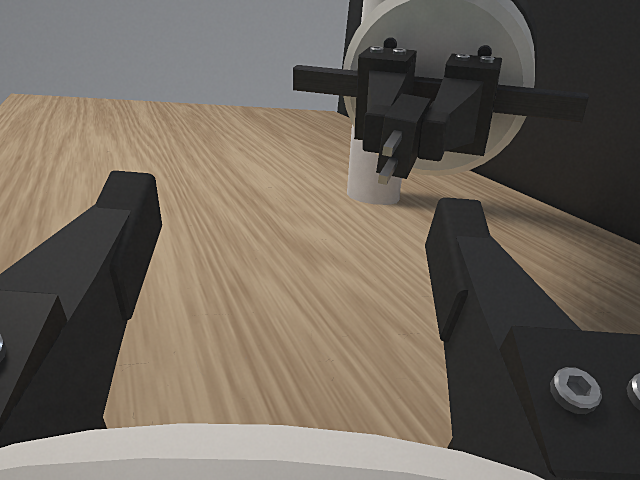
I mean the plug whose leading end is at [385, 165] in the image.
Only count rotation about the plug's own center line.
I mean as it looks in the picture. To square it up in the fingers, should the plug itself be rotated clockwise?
No
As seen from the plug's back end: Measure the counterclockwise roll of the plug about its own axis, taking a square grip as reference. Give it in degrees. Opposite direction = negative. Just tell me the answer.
+4
